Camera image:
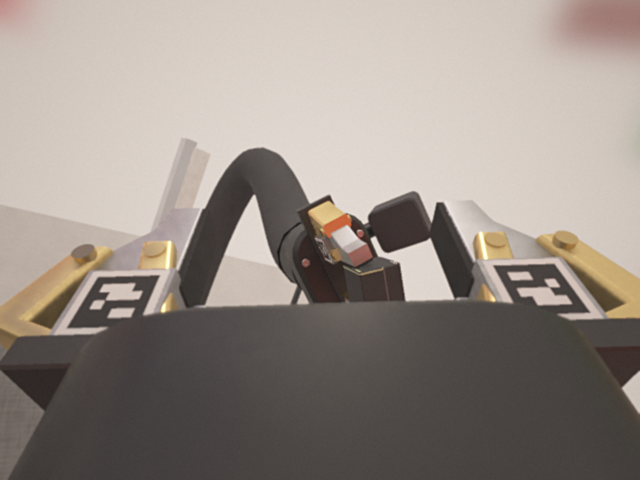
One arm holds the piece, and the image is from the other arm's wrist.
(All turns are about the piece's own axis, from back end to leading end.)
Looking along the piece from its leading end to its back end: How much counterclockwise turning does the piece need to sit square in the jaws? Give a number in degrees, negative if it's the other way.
16

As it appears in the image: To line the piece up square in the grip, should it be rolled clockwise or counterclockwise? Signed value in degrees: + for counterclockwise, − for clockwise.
16

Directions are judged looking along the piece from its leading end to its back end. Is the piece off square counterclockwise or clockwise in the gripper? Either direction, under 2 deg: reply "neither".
clockwise

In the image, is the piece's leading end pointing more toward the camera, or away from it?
toward

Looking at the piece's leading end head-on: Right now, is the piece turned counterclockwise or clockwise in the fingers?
clockwise
